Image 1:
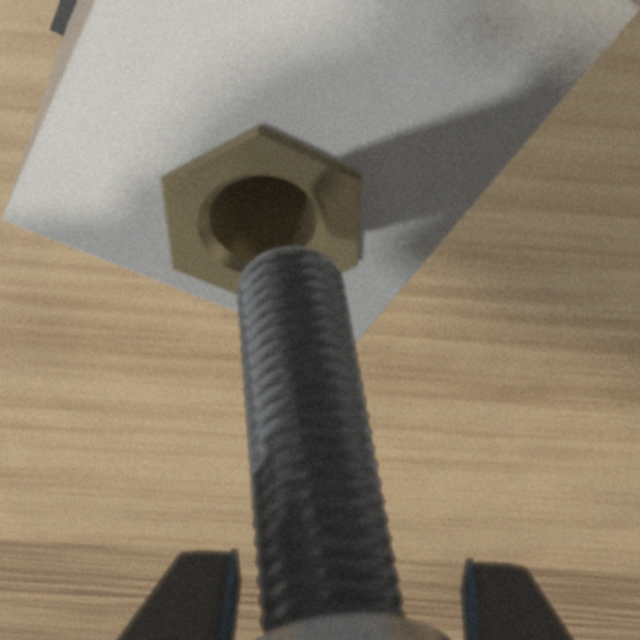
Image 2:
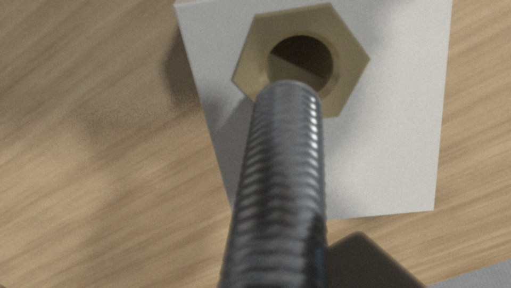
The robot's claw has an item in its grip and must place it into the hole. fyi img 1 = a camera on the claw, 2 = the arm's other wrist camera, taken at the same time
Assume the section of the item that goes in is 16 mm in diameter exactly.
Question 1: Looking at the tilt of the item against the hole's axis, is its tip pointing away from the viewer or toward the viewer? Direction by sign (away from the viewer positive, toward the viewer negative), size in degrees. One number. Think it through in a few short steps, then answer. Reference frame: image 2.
If it were straight, the item would be seen about 30° from end-on
It's seen about 33° from end-on
Its rear end leans 33 - 30 = 3° away from the viewer, so its tip points toward the viewer
So: -3
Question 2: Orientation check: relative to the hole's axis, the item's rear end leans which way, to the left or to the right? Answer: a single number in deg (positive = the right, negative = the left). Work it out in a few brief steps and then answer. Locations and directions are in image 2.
Tip at x=288, y=108
30 mm back along its center line: x=279, y=203
If it were straight, that would be at x=291, y=197
The difference has a component of 12.4 px to the left
At about 5.86 px/mm, that's 12.4 / 5.86 = 2.1 mm
Its rear end leans asin(2.1 / 30) = 4° that way, so its tip points to the right
So: -4
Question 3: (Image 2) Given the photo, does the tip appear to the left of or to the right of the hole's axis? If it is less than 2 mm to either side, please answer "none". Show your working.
Tip at x=288, y=108, hole at x=299, y=70
Gap along the axis ≈ 14.1 mm
Pushed straight in, it lands at x=286, y=80
Its miss has a component of 13.5 px to the left
Scale that way ≈ 3.97 px/mm
Offset = 13.5 / 3.97 = 3.4 mm
So: left
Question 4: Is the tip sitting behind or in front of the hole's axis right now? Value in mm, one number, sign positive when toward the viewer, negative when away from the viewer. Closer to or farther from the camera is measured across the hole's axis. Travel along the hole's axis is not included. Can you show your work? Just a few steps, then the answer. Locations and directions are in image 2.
Image 2: tip at x=288, y=108, hole at x=299, y=70
Image 1: tip at x=290, y=285, hole at x=263, y=227
Let g be the gap along the axis, d the offset away from image 2's camera, and s the offset to the right in image 2
s ≈ -3.4 mm
In image 2 it looks 8.1 mm out along the axis: 0.43 g + 0.9 d + 0.03 s = 8.1
In image 1 it looks 8.4 mm out along the axis: 0.62 g - 0.68 d - 0.39 s = 8.4
Solving: g = 14.0 mm, d = 2.4 mm
So: -2.4
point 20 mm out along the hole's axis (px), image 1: x=260, y=314
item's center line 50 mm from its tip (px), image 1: x=328, y=586
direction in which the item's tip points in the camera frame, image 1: [-0.08, -0.70, 0.71]
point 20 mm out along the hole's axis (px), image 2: x=303, y=111
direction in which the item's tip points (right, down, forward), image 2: [0.11, -0.61, 0.78]
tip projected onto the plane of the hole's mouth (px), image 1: x=289, y=225
